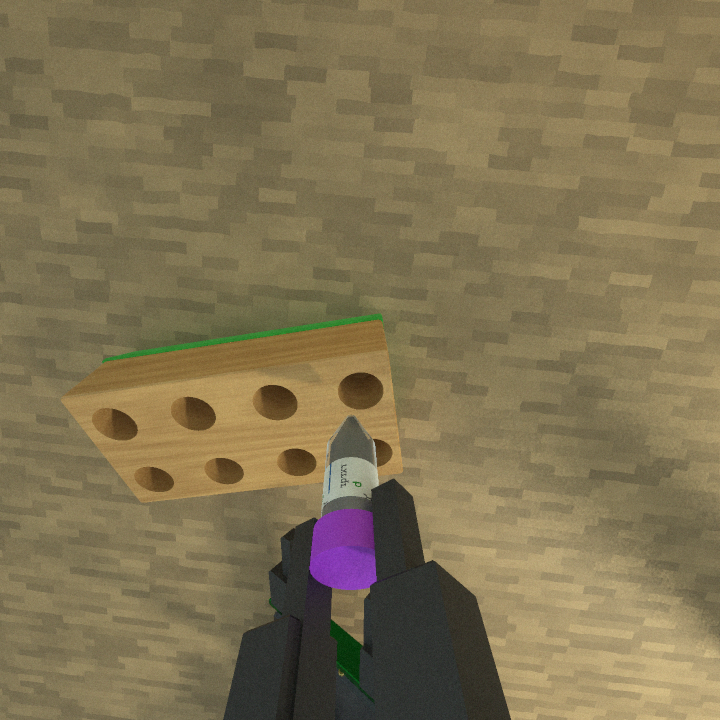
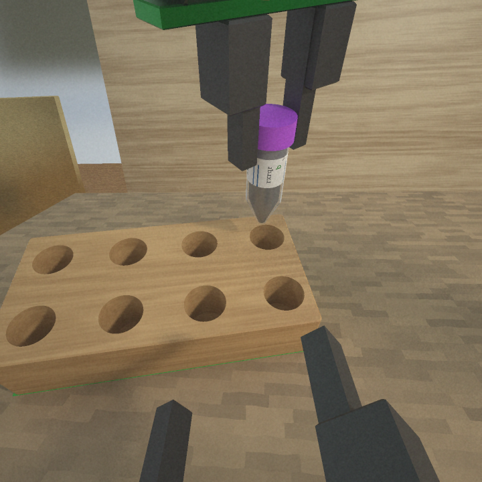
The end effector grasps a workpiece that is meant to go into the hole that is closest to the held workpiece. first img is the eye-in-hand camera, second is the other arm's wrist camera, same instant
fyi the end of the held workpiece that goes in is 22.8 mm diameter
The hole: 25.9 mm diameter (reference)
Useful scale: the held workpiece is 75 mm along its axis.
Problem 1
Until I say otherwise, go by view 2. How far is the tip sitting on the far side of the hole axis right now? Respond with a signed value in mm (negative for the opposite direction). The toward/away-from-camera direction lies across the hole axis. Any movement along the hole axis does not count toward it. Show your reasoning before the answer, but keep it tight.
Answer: View 2: tip at [261, 221], hole at [266, 236]
View 1: tip at [351, 418], hole at [360, 391]
Let g be the gap along the axis, d the offset away from view 2's camera, and s the offset to the right in view 2
s ≈ -5.0 mm
In view 2 it looks 10.1 mm out along the axis: 0.7 g + 0.71 d + 0.01 s = 10.1
In view 1 it looks 14.0 mm out along the axis: 0.59 g - 0.8 d + 0.13 s = 14.0
Solving: g = 18.9 mm, d = -4.4 mm
Final answer: -4.4
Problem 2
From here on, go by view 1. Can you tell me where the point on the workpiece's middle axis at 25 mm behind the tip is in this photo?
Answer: [351, 455]
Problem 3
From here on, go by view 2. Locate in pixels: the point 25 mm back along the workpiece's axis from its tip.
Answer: [264, 192]
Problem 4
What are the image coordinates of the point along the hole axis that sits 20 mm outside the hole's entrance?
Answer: [269, 216]
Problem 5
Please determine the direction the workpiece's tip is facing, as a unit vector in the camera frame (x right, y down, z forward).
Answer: [-0.02, 0.69, 0.73]
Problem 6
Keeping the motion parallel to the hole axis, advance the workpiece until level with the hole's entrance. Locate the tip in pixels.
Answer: [259, 240]
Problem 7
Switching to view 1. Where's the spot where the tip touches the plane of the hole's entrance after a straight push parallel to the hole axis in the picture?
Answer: [351, 396]
